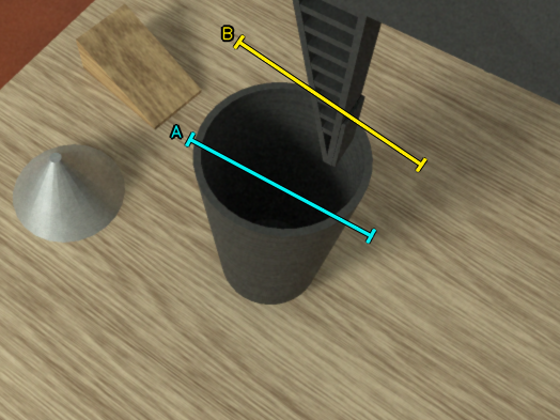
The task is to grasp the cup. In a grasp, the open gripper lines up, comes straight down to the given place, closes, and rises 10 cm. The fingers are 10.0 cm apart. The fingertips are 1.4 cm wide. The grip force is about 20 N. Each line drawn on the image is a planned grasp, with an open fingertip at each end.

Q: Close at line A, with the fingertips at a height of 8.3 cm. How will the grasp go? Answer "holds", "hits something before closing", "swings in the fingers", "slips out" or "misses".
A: holds
